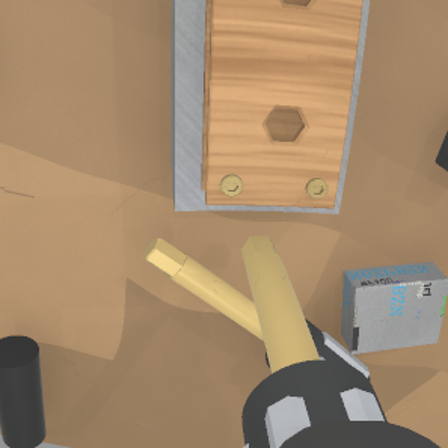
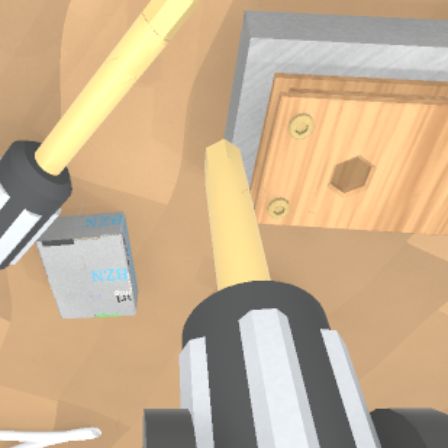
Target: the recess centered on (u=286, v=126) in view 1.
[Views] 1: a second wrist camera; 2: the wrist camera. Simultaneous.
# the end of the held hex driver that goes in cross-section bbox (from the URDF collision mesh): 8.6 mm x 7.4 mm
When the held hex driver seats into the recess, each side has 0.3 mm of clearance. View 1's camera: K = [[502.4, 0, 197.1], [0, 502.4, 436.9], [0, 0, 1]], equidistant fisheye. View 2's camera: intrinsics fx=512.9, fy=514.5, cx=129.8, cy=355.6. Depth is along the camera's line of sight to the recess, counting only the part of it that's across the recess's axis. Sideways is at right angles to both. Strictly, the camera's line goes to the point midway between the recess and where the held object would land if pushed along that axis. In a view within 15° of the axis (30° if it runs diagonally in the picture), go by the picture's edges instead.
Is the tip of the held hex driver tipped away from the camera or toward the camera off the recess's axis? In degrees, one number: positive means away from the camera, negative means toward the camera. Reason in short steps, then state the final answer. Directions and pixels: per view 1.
If it were straight, the held hex driver would be seen about 29° from end-on
It's seen about 26° from end-on
Its tail end leans 29 - 26 = 3° toward the camera, so its tip points away from the camera
Final answer: 3
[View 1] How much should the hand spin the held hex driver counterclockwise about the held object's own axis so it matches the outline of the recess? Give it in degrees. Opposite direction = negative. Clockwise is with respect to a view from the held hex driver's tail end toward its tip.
-2
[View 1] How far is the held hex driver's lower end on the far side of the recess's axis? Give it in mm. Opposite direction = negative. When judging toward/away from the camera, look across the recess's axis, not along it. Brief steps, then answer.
View 1: tip at [258, 248], recess at [286, 126]
View 2: tip at [221, 156], recess at [351, 177]
Let g be the gap along the axis, d the offset away from view 1's camera, and s the offset to the right in view 1
s ≈ -20.9 mm
In view 1 it looks 16.3 mm out along the axis: 0.33 g + 0.91 d + 0.26 s = 16.3
In view 2 it looks -16.7 mm out along the axis: 0.56 g - 0.02 d + 0.83 s = -16.7
Solving: g = 2.0 mm, d = 23.2 mm
Final answer: 23.2
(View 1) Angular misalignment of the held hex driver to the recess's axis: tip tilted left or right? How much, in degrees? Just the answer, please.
Right, 1 degree
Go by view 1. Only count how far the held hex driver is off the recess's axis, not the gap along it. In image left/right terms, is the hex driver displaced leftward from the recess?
Yes
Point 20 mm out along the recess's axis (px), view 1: [311, 150]
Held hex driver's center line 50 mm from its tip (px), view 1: [299, 379]
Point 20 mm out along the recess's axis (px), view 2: [371, 228]
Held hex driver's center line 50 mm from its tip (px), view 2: [246, 300]
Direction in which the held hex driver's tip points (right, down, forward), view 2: [0.04, -0.72, 0.69]
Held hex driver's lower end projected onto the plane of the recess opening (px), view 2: [221, 152]
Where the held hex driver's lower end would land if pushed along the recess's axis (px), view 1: [256, 245]
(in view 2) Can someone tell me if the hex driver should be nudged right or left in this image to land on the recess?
It should be nudged right.
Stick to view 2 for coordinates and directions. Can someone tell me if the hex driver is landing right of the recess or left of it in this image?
It's landing left of it.
